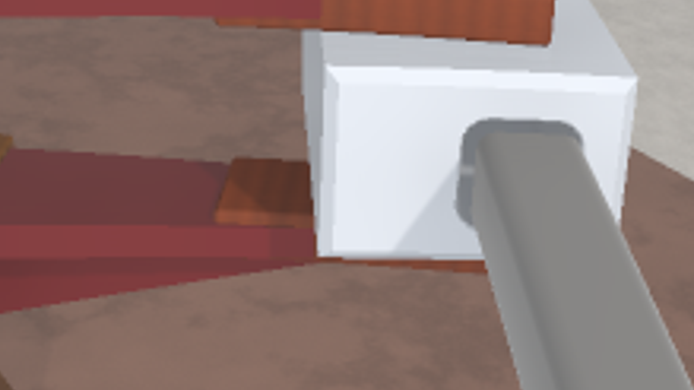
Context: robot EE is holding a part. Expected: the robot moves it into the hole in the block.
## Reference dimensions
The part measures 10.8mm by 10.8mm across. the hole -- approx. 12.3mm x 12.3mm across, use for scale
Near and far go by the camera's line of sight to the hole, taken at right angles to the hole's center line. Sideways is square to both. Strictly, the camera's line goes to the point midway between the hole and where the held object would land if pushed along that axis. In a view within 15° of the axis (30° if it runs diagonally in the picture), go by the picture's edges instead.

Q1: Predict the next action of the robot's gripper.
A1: It's lined up and straight, so slide it straight in.

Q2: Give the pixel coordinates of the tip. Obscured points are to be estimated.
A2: [525, 180]

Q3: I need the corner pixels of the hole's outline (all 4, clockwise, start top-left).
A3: [464, 119], [584, 124], [572, 232], [455, 228]

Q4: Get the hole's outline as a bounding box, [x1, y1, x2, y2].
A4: [455, 119, 584, 232]

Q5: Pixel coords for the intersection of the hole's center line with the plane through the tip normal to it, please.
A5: [521, 180]

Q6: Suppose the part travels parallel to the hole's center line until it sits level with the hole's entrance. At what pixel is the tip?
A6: [524, 176]
